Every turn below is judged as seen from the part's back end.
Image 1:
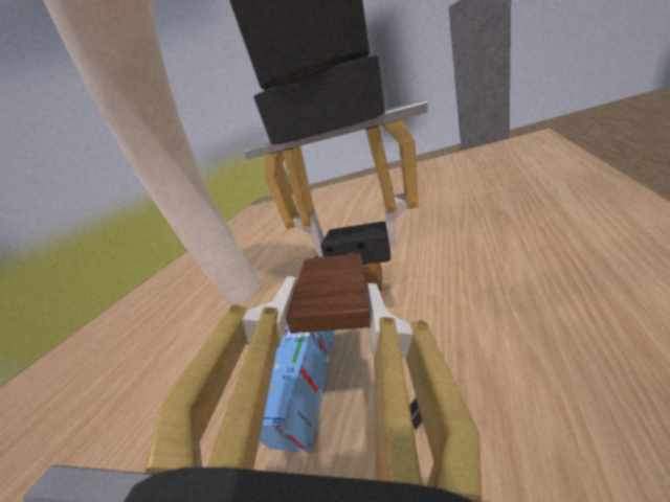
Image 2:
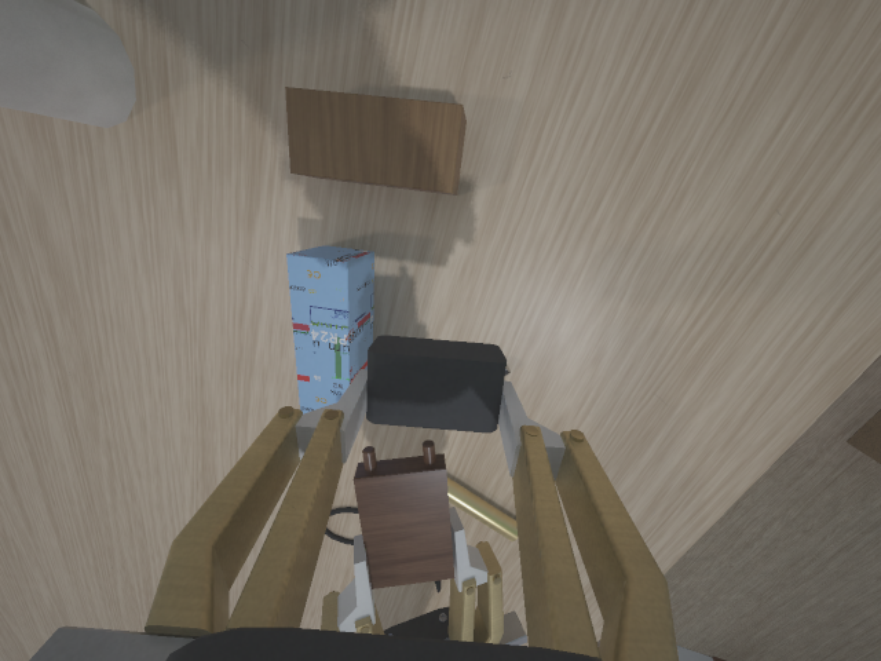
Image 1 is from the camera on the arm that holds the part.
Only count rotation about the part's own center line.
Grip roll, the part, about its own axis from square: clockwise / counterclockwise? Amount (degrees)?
counterclockwise, 12 degrees
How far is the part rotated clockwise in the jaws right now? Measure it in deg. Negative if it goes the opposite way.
-12
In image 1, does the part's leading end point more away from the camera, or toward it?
away
